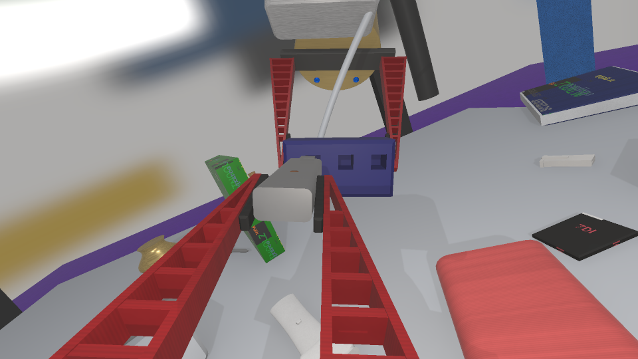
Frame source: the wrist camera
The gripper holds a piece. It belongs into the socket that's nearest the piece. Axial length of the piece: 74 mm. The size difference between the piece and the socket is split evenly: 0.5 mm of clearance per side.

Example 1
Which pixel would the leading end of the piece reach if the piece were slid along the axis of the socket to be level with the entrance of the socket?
(309, 161)
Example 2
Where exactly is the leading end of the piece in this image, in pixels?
(308, 162)
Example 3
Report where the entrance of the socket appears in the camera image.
(313, 162)
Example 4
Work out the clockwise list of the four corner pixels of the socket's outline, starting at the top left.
(305, 155), (320, 155), (320, 170), (305, 170)
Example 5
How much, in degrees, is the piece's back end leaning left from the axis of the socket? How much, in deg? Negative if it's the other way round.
1
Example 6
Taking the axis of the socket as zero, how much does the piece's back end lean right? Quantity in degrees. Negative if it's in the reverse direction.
-1
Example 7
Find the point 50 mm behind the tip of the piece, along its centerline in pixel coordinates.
(295, 184)
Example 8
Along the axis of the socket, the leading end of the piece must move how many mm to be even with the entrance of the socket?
Can't tell exactly when looking along the axis: about 0 to 11 mm. A side view would settle it.
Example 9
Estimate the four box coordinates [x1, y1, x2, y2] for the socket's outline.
[305, 155, 320, 170]
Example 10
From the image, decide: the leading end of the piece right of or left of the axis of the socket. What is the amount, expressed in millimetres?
left, 2 mm
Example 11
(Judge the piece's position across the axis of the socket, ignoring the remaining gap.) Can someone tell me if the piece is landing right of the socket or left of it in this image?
It's landing left of it.
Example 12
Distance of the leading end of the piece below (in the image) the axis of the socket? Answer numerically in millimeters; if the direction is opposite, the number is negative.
-1
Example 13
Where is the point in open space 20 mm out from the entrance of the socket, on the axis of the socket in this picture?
(310, 168)
